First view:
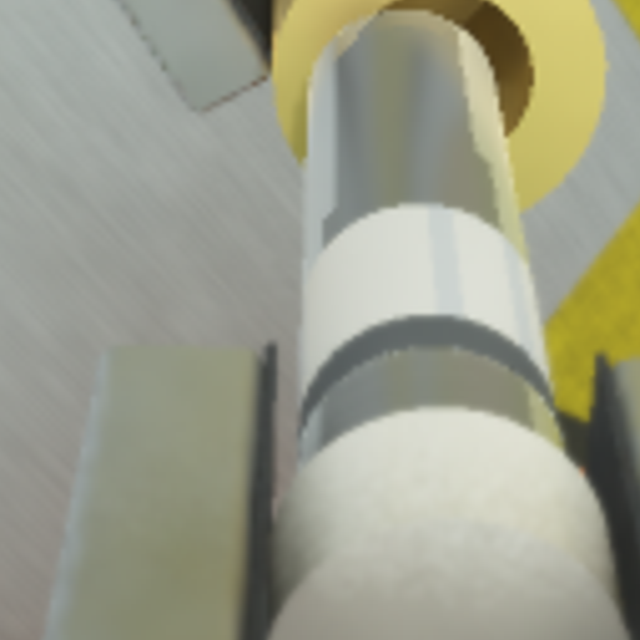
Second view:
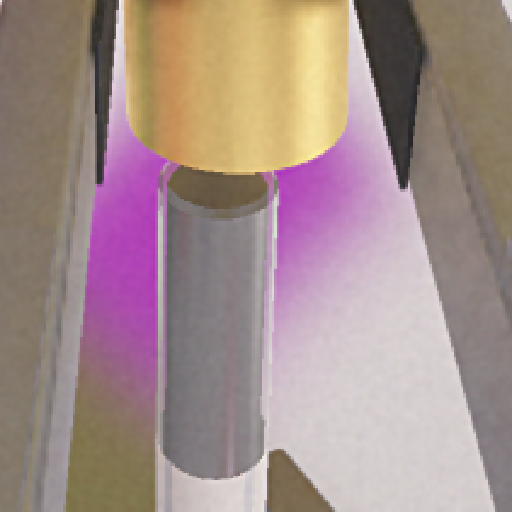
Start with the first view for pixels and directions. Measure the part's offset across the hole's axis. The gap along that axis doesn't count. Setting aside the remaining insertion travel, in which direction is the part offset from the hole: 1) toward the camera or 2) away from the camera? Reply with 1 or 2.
1
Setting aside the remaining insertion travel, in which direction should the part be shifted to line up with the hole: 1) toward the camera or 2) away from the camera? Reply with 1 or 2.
2
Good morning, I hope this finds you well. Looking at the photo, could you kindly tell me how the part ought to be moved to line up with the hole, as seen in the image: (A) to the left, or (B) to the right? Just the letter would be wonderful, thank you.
B
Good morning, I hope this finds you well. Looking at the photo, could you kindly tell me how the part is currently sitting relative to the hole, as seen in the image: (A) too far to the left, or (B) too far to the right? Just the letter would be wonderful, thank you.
A
